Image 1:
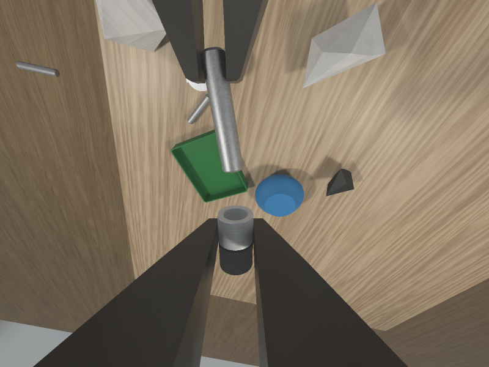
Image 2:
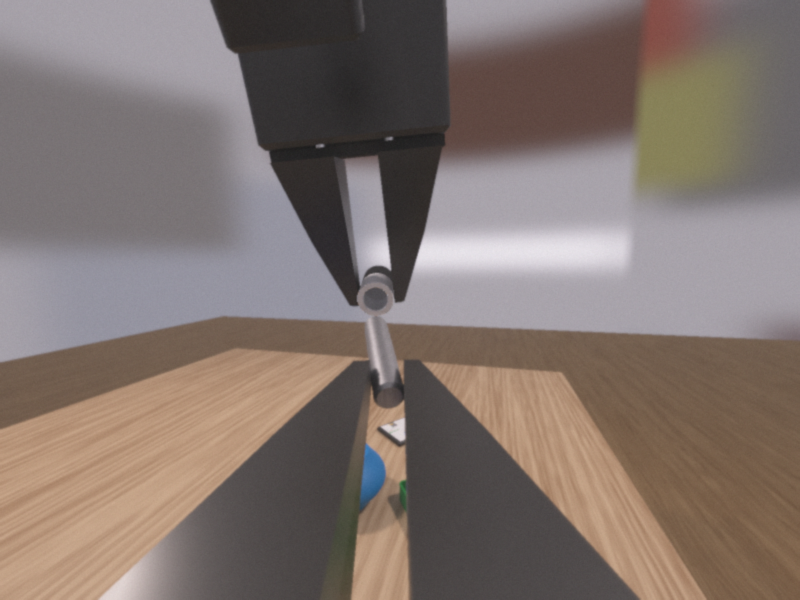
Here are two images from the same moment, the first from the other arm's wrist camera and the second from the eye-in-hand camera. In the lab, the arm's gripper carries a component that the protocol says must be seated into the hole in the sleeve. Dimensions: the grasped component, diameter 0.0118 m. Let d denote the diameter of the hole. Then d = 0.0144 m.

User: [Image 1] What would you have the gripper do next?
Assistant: Swing the component's tail end 8 degrees right, pivoting on its leading end. Move the component 5.0 mm toward the camera. Then push it straight in.
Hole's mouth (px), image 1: (235, 213)
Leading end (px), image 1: (233, 170)
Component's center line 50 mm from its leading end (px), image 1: (216, 72)
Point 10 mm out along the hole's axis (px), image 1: (235, 198)
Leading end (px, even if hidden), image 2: (375, 325)
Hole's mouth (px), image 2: (375, 299)
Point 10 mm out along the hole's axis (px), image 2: (374, 305)
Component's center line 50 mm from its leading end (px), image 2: (386, 382)
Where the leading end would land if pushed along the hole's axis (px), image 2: (378, 307)
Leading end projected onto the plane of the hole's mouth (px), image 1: (234, 209)
